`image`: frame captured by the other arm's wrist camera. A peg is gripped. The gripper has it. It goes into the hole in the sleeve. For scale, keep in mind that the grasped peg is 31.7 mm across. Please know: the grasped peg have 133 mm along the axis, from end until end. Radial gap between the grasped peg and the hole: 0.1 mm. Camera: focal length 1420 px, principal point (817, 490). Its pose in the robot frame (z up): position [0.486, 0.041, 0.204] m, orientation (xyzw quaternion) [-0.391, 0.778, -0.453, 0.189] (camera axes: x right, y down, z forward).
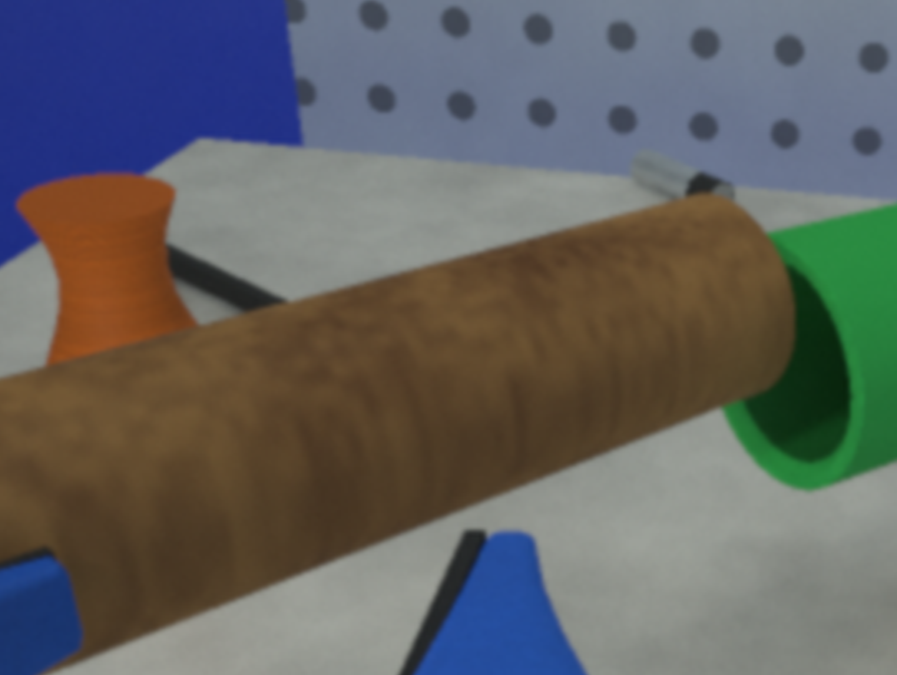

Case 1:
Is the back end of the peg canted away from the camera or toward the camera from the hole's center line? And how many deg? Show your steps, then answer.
If it were straight, the peg would be seen about 57° from end-on
It's seen about 51° from end-on
Its back end leans 57 - 51 = 6° toward the camera, so its leading end points away from the camera
Final answer: 6 degrees toward

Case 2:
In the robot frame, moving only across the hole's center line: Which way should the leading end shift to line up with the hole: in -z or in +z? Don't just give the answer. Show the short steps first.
Move down in the image ≈ 12.5 mm, along [-0.50, 0.00, -0.86]
Move away from the camera ≈ -3.9 mm, along [0.86, 0.00, -0.50]
z: 12.5 × -0.86 + -3.9 × -0.5 = -8.8 mm
Final answer: -z

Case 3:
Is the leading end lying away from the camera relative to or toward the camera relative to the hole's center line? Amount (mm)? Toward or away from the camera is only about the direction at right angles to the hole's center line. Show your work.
Leading end at (721, 296), hole at (776, 366)
Gap along the axis ≈ 3.7 mm
Pushed straight in, it lands at (741, 291)
Its miss has a component of 14.0 px away from the camera
Scale that way ≈ 3.59 px/mm
Offset = 14.0 / 3.59 = 3.9 mm
Final answer: 3.9 mm away

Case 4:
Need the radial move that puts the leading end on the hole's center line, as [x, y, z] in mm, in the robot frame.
[-9.7, 0.0, -8.8]

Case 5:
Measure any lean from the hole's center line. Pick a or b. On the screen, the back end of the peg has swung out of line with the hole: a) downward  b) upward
a

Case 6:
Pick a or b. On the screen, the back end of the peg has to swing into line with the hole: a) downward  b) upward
b

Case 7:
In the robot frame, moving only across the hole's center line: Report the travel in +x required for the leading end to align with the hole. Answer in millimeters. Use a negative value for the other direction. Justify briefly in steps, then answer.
Move down in the image ≈ 12.5 mm, along [-0.50, 0.00, -0.86]
Move away from the camera ≈ -3.9 mm, along [0.86, 0.00, -0.50]
x: 12.5 × -0.5 + -3.9 × 0.86 = -9.6 mm
Final answer: -9.6

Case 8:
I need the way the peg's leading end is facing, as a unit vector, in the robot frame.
[0.13, -0.99, -0.01]

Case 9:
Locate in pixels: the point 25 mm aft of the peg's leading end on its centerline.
(592, 339)

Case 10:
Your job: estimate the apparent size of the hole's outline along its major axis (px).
208

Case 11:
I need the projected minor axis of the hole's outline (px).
115

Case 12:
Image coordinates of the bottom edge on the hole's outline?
(803, 465)

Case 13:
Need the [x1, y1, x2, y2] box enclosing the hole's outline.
[717, 263, 842, 465]

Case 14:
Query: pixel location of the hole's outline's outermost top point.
(748, 265)

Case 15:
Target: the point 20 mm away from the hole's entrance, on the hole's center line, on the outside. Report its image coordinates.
(667, 398)

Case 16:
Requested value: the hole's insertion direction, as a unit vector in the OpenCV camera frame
[0.78, -0.28, 0.56]

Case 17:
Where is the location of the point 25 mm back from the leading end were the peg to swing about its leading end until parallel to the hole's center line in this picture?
(579, 332)

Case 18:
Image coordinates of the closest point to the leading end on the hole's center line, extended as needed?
(757, 372)

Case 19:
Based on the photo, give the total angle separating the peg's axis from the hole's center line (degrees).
7
